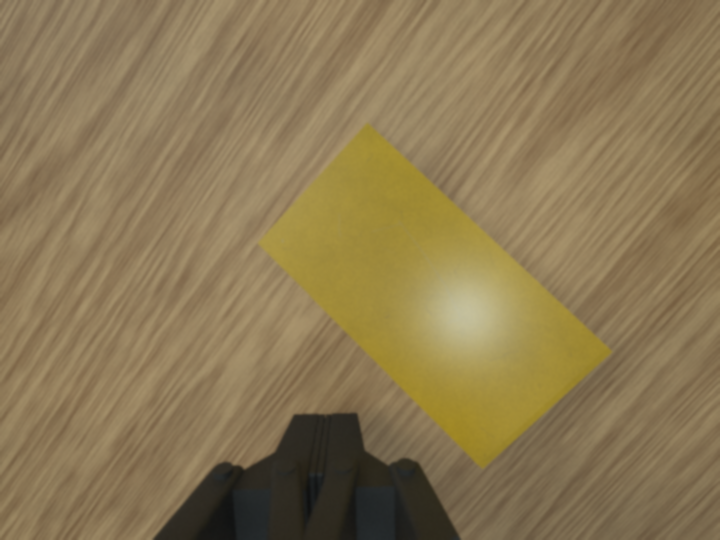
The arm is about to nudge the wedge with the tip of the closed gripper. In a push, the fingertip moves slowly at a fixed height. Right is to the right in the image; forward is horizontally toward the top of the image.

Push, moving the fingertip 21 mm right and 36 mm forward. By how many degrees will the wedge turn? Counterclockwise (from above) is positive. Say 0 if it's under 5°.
-20
